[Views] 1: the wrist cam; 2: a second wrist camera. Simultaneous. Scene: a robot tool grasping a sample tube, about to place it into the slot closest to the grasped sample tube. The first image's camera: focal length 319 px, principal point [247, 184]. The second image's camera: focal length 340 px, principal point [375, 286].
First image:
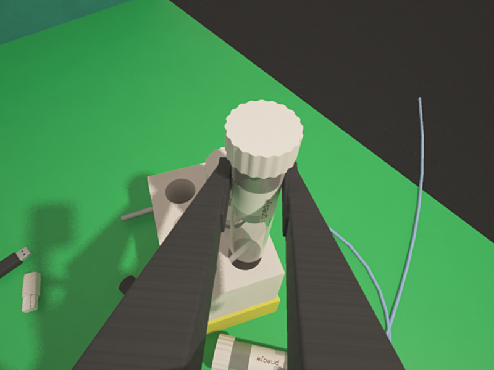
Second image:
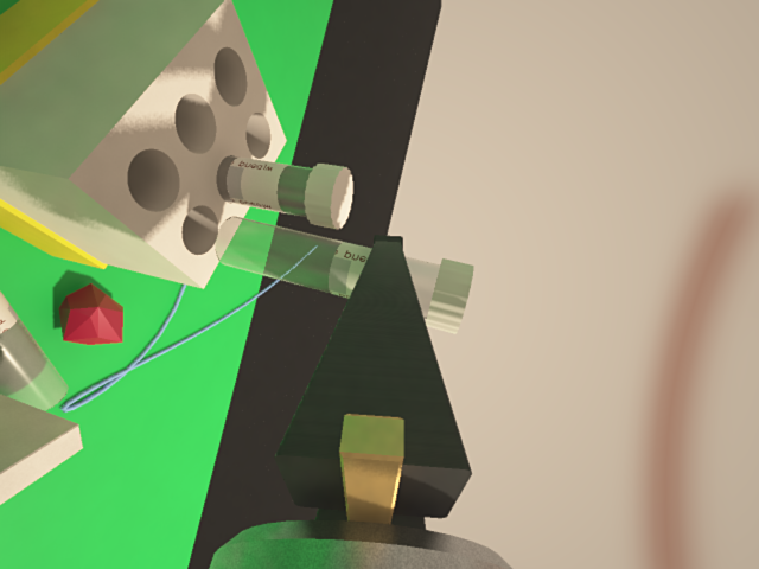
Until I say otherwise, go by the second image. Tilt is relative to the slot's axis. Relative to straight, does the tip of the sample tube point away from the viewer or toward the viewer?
toward
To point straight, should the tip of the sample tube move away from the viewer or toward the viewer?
away
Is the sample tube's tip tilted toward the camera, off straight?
Yes.
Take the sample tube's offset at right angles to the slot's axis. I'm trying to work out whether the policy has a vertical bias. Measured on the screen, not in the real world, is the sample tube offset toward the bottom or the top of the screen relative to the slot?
Bottom
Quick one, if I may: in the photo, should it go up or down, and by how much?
Up, 2.0 mm
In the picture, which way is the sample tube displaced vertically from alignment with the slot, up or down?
Down
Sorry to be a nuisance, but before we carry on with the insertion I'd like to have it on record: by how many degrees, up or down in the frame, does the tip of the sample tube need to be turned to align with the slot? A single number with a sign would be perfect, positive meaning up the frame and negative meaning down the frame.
-2°
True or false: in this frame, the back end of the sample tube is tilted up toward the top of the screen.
False
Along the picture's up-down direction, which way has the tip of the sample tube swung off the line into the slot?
Upward
